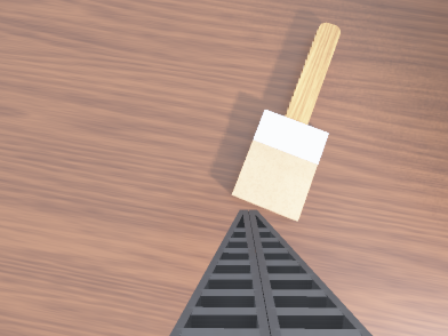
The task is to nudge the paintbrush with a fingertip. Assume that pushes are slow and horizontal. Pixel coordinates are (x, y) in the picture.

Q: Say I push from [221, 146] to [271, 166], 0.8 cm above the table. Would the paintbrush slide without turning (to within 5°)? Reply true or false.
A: false

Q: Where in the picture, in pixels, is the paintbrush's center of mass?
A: [291, 131]
